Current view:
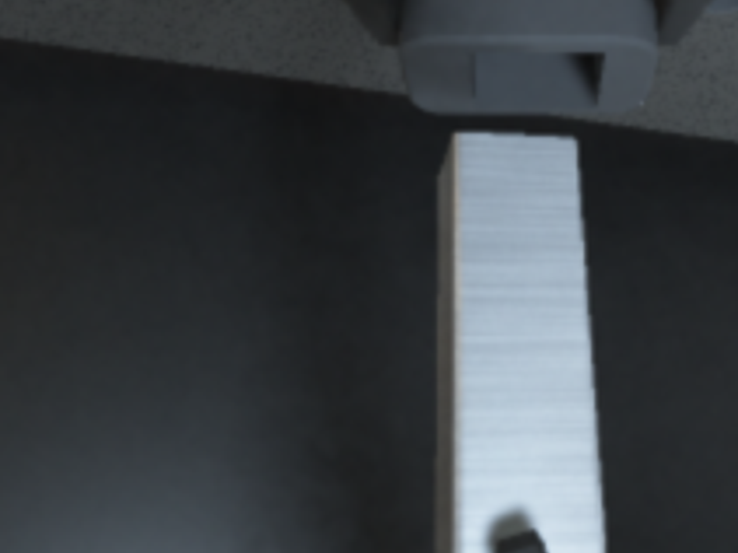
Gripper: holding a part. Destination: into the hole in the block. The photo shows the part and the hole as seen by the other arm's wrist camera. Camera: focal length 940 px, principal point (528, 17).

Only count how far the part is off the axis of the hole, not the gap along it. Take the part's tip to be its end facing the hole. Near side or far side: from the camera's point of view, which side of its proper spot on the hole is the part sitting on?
Far side

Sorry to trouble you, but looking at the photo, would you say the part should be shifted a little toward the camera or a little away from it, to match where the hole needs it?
toward

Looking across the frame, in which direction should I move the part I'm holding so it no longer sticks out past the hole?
To the right.

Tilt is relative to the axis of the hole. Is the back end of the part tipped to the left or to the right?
right

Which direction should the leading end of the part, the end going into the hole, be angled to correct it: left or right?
right

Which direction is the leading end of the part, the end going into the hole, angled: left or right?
left

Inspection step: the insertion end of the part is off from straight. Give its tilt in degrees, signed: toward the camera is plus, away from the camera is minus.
-2°

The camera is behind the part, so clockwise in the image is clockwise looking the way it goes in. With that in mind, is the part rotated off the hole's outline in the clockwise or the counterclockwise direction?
It's rotated off in the clockwise direction.

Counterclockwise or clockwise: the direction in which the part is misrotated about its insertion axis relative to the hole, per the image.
clockwise
